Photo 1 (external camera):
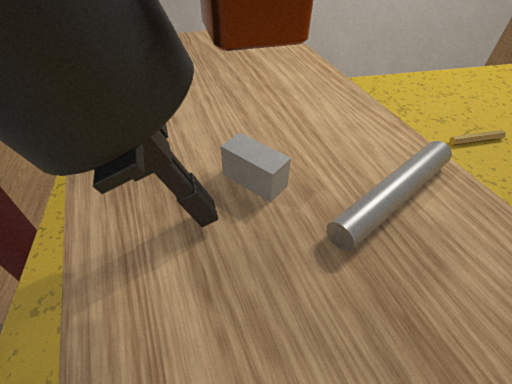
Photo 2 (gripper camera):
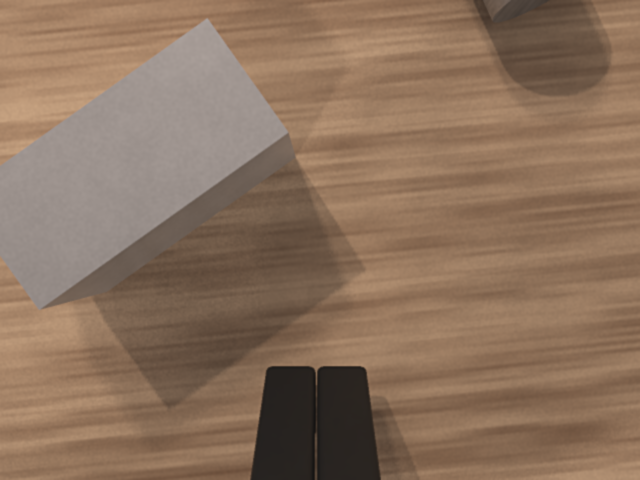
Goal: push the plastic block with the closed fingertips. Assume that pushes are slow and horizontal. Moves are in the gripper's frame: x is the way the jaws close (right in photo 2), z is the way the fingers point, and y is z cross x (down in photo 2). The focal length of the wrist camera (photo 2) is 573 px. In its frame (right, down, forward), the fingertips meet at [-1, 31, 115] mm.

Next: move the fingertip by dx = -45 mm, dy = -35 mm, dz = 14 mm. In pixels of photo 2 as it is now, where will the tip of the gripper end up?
[90, 204]

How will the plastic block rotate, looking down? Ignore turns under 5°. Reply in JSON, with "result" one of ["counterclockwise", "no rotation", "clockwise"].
{"result": "clockwise"}

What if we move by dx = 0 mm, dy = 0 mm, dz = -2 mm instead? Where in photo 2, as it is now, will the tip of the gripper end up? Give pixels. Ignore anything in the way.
[316, 399]

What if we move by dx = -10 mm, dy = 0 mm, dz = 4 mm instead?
[266, 380]

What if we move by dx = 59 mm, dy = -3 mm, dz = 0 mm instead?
[613, 378]
